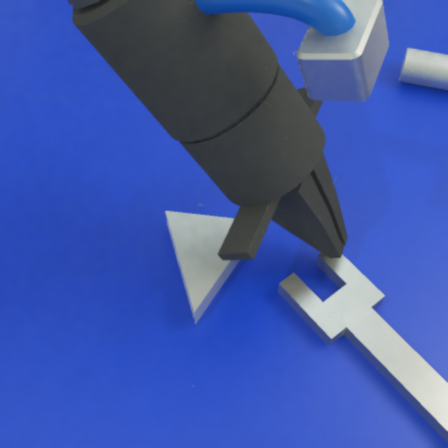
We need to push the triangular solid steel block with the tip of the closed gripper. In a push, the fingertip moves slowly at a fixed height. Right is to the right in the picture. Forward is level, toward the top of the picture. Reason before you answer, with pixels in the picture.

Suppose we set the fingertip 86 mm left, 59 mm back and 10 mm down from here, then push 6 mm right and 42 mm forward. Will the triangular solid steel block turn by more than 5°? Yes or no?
Center of mass: (206, 253)
Path: (190, 351) to (202, 283)
Looking along the push, its line passes 1 mm right of the center of mass.
That leaves almost no lever to turn it.
Answer: No
